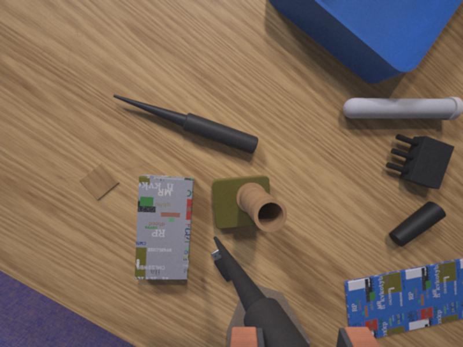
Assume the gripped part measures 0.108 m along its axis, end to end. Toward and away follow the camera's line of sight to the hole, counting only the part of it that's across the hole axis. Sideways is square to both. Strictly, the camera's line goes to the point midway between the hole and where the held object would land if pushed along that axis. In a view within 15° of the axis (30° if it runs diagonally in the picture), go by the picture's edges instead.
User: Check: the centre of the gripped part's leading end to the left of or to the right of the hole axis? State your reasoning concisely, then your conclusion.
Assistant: Tip at (215, 237), hole at (270, 215)
Gap along the axis ≈ 7.9 mm
Pushed straight in, it lands at (214, 233)
Its miss has a component of 57.7 px to the left
Scale that way ≈ 1.82 px/mm
Offset = 57.7 / 1.82 = 31.7 mm
Answer: left
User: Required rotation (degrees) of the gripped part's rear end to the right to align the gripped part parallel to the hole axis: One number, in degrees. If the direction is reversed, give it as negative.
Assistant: -6
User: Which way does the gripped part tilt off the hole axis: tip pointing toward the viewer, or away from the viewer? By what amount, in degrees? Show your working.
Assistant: If it were straight, the gripped part would be seen about 19° from end-on
It's seen about 35° from end-on
Its rear end leans 35 - 19 = 16° away from the viewer, so its tip points toward the viewer
Answer: toward, 16°
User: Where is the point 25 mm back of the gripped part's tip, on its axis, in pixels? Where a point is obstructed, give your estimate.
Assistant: (232, 266)
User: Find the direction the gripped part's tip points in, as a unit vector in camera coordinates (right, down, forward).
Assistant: [-0.35, -0.28, 0.89]
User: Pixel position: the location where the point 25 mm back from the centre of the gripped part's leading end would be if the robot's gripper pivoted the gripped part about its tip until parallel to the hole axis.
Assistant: (218, 256)
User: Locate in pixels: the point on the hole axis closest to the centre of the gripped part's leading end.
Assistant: (274, 219)
